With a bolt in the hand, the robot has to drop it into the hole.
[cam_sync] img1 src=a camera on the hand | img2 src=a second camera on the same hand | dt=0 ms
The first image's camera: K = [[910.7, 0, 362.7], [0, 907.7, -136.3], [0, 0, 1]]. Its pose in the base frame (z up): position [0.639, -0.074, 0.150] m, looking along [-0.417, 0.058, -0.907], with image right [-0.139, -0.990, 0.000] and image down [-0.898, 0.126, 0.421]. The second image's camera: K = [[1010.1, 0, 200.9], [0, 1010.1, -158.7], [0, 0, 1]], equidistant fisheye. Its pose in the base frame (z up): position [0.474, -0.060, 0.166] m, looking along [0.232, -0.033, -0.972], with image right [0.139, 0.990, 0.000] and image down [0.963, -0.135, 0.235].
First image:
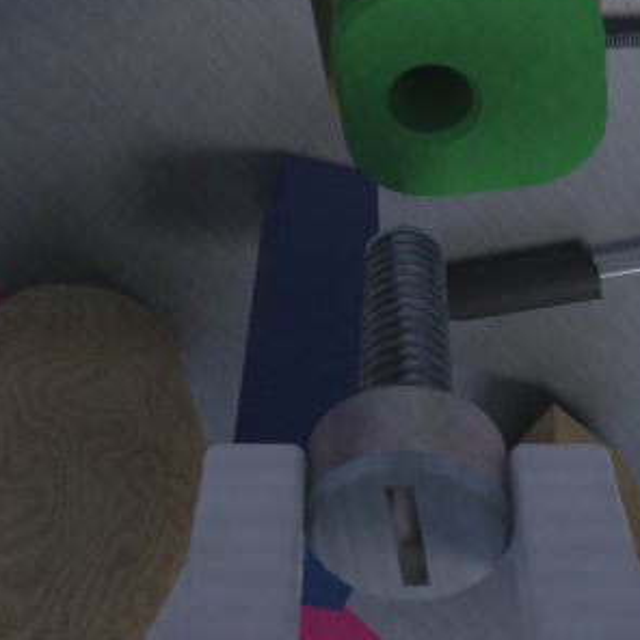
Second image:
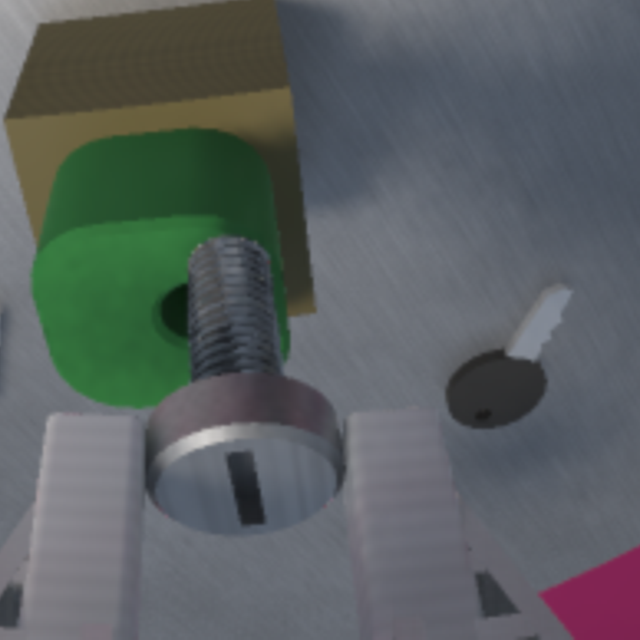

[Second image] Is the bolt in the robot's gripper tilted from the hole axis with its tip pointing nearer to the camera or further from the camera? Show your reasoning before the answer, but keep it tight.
Tip at [227, 264]
30 mm back along its center line: [244, 462]
If it were straight, that would be at [234, 447]
The difference has a component of 16.1 px further from the camera
At about 6.57 px/mm, that's 16.1 / 6.57 = 2.5 mm
Its back end leans asin(2.5 / 30) = 5° that way, so its tip points nearer to the camera
Final answer: nearer

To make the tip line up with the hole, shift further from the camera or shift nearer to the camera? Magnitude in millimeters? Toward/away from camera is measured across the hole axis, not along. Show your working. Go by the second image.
The second image: tip at [227, 264], hole at [200, 316]
The first image: tip at [404, 254], hole at [430, 105]
Let g be the gap along the axis, d the offset away from the second image's camera, and s the offset to the right in the second image
s ≈ 3.6 mm
In the second image it looks -6.4 mm out along the axis: 0.65 g + 0.76 d - 0.02 s = -6.4
In the first image it looks 17.4 mm out along the axis: 0.64 g - 0.76 d - 0.07 s = 17.4
Solving: g = 8.8 mm, d = -15.8 mm
Final answer: further, 15.8 mm

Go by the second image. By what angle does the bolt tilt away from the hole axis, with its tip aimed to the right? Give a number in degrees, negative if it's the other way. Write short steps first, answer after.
Tip at [227, 264]
30 mm back along its center line: [244, 462]
If it were straight, that would be at [234, 447]
The difference has a component of 9.6 px to the right
At about 10.53 px/mm, that's 9.6 / 10.53 = 0.9 mm
Its back end leans asin(0.9 / 30) = 2° that way, so its tip points to the left
Final answer: -2
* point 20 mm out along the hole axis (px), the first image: [443, 232]
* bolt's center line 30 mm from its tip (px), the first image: [407, 498]
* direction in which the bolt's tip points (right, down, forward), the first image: [0.03, -0.35, 0.94]
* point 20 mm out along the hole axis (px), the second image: [199, 421]
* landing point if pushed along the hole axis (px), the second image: [226, 222]
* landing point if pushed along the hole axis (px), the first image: [401, 201]

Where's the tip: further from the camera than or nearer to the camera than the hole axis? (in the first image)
further

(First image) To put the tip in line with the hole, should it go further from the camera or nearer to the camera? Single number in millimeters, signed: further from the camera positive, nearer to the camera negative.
-15.6

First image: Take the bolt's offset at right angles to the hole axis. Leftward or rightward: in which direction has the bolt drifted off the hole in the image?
Leftward

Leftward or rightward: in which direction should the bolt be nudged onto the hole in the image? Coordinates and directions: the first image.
Rightward
